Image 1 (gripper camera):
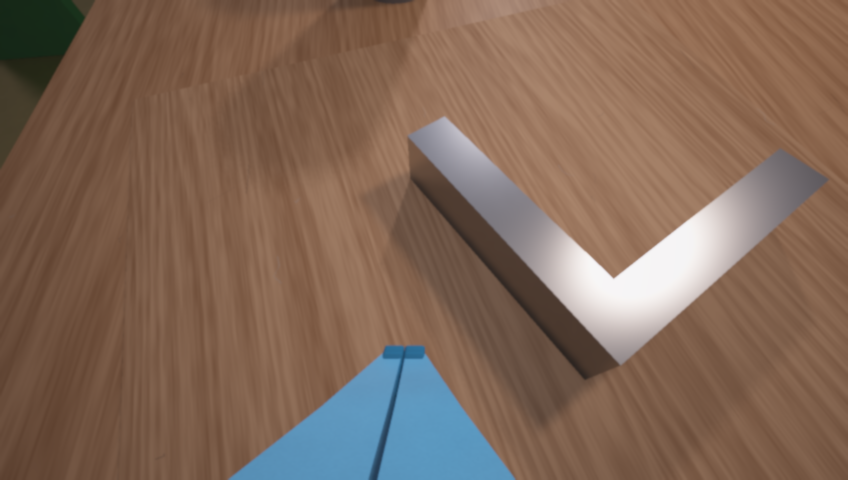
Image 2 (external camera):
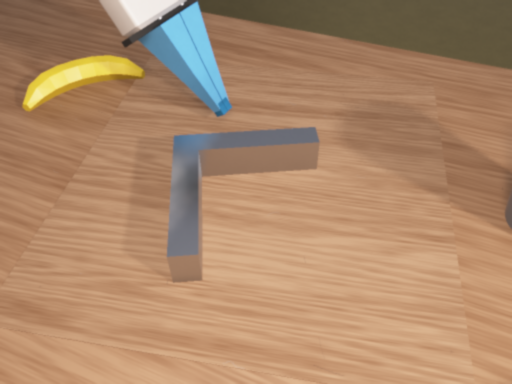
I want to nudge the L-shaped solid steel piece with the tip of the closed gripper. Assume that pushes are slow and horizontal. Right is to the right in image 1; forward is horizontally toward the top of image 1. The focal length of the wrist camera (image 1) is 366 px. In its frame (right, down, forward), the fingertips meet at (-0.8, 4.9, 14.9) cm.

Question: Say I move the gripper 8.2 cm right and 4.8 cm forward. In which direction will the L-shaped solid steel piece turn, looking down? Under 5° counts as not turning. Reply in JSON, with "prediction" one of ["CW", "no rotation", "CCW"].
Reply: {"prediction": "no rotation"}

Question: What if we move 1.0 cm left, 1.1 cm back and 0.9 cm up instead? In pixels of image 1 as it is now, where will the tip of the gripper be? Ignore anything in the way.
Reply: (376, 384)
